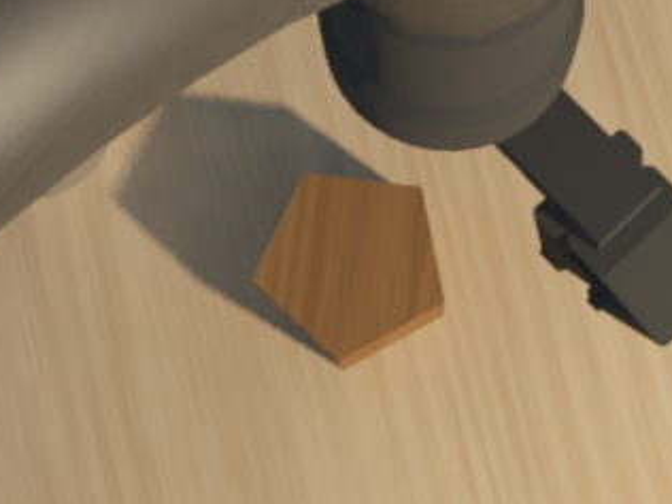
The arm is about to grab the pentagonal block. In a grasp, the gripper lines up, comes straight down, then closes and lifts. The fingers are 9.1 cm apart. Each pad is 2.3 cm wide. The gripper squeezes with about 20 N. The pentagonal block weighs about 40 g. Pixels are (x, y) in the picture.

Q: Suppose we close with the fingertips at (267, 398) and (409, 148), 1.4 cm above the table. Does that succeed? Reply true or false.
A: true
